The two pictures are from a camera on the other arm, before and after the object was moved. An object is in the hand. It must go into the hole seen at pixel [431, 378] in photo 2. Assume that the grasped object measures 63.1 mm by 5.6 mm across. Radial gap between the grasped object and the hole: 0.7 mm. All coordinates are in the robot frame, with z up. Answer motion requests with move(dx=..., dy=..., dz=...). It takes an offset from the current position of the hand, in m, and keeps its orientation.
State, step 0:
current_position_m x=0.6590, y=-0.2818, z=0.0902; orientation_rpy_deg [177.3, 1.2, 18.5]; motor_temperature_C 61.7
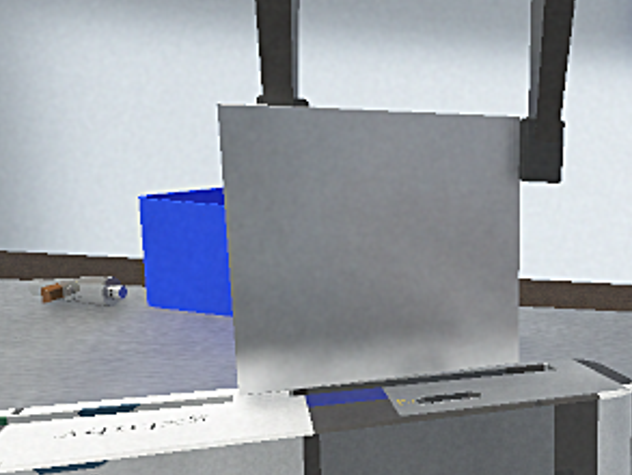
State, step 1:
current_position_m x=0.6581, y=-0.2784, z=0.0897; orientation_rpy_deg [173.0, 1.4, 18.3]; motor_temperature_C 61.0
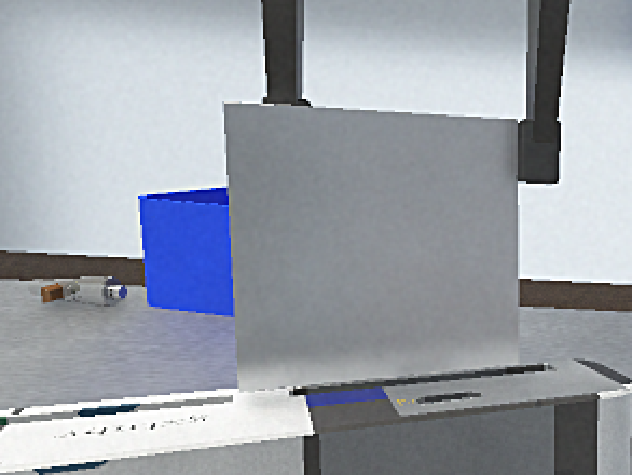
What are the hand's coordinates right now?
x=0.6581, y=-0.2784, z=0.0897

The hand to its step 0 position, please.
move(dx=0.0009, dy=-0.0034, dz=0.0005)
